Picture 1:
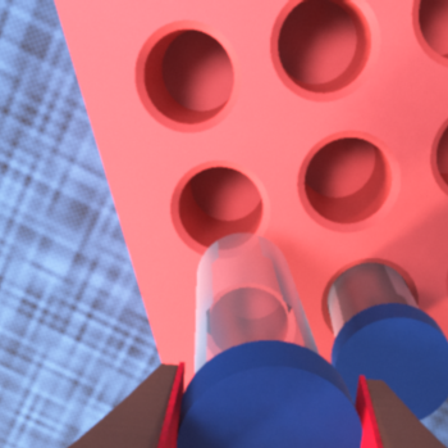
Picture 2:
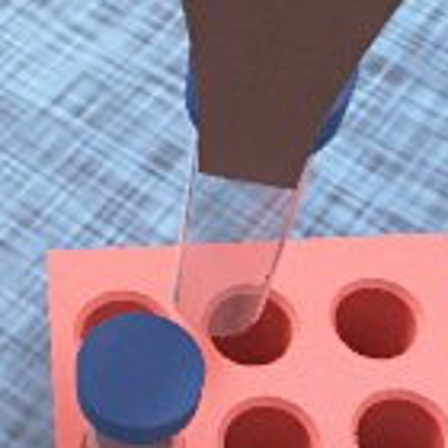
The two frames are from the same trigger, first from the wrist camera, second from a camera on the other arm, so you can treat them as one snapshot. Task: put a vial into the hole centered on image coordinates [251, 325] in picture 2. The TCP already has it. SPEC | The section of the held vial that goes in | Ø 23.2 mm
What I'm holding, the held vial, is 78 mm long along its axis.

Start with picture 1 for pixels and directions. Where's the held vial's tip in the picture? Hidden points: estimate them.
(243, 276)
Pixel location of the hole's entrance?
(220, 210)
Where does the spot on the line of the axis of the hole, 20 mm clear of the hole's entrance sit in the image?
(214, 230)
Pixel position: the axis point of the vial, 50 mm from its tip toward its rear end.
(257, 365)
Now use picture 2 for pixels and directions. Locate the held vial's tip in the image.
(218, 296)
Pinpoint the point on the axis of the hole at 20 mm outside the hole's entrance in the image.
(264, 283)
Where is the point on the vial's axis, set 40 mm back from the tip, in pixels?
(241, 199)
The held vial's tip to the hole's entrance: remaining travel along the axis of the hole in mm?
22 mm
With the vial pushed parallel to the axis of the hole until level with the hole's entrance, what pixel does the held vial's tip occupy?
(208, 341)
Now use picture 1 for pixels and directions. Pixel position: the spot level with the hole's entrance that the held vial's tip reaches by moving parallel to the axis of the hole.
(245, 250)
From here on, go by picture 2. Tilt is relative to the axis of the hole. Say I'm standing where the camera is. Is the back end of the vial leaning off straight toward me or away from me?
Toward
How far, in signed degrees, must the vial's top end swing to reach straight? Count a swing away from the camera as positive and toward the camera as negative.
+5°
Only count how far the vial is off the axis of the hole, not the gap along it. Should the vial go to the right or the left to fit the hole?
It should go to the right.
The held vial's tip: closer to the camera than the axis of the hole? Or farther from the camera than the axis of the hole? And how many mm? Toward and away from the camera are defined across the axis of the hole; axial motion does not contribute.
Closer, 8 mm
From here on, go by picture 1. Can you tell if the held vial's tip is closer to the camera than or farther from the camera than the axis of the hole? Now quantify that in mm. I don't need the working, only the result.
Farther, 10 mm
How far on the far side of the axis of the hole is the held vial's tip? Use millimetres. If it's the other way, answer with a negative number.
10
